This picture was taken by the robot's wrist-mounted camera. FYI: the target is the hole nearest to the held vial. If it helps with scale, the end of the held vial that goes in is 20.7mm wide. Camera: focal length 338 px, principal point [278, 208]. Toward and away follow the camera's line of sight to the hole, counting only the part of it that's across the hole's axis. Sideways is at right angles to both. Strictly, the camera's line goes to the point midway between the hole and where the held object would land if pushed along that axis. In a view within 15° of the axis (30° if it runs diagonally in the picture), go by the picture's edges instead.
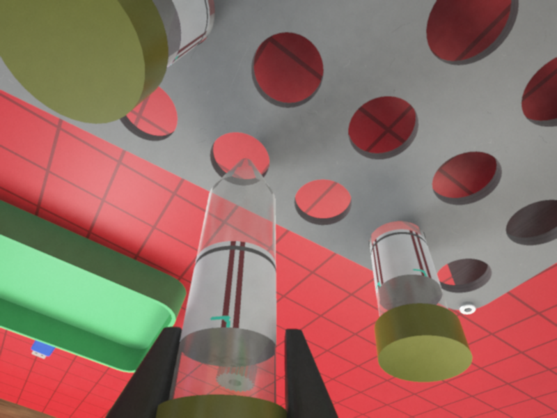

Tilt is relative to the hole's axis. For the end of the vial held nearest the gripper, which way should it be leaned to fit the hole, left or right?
left

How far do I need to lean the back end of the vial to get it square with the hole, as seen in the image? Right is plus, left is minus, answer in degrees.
-9.6°

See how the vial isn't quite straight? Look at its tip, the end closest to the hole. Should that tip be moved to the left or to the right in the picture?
Right

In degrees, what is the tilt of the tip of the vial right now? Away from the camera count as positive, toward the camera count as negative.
-4.1°

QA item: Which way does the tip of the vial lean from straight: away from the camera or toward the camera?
The tip leans 4.1° toward the camera.

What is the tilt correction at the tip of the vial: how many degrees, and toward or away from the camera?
4.1° away from the camera

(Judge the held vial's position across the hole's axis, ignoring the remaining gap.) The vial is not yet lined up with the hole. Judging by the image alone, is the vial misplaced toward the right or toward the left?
Toward the right

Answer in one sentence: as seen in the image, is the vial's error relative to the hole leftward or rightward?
Its error is rightward.
